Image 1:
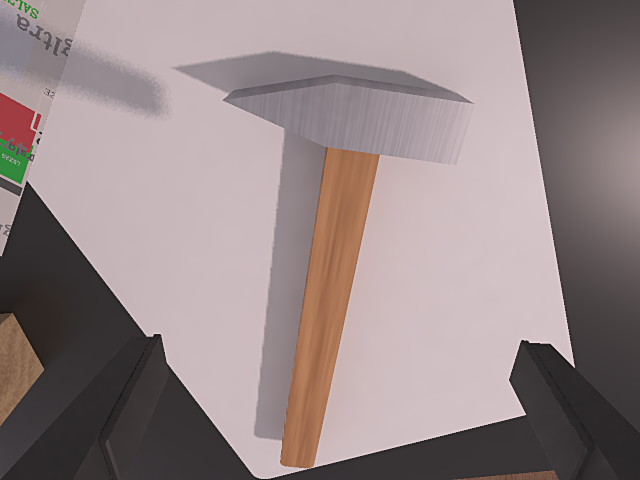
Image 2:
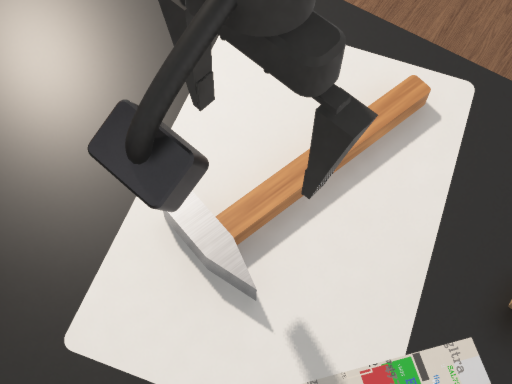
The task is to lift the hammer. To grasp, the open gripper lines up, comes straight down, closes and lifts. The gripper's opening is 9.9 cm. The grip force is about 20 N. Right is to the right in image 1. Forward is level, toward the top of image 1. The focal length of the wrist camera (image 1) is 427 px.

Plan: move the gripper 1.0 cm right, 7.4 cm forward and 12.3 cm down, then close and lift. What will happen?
The fingers miss it, and close on air.

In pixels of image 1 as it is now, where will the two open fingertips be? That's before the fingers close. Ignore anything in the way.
(247, 40) and (464, 44)

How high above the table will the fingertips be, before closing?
1.1 cm

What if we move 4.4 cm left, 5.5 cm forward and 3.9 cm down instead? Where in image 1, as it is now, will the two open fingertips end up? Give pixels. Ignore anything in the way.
(33, 125) and (357, 130)
